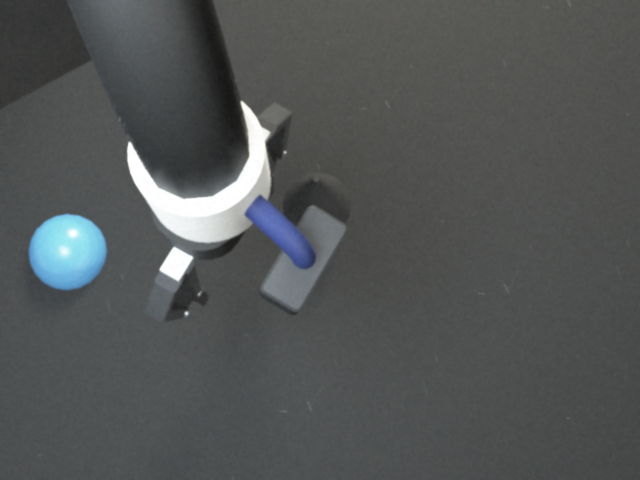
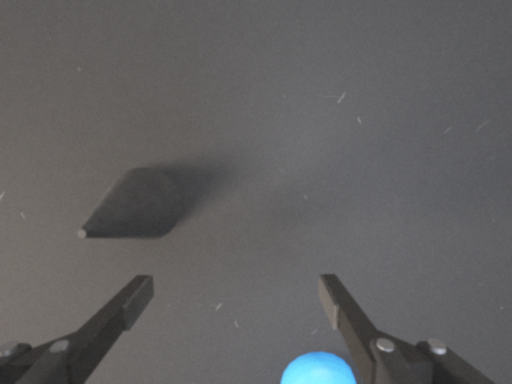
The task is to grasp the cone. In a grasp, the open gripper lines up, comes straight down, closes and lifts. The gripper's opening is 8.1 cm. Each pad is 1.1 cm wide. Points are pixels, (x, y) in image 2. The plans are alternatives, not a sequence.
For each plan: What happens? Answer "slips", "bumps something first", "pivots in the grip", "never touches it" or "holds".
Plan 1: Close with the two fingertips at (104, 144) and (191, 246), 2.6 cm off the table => slips
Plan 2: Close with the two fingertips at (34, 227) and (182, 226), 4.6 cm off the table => holds
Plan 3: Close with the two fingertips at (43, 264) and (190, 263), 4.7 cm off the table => never touches it
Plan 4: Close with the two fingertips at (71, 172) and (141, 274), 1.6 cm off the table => slips
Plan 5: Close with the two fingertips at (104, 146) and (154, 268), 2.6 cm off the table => holds
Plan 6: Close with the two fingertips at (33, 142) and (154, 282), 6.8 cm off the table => never touches it
